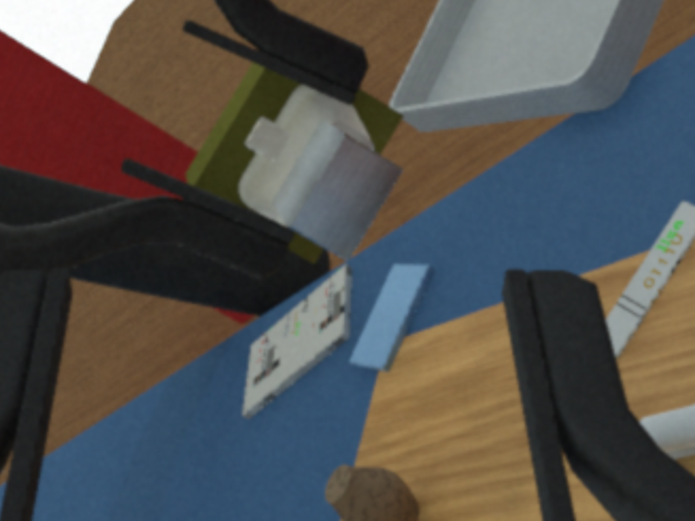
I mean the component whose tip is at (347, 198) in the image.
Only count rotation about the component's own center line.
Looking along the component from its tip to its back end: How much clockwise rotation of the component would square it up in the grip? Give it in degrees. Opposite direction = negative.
-7
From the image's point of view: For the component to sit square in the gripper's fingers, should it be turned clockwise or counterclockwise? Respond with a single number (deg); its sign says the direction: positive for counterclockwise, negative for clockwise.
7
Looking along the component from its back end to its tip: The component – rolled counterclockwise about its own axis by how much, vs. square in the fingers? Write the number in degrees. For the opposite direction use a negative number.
7
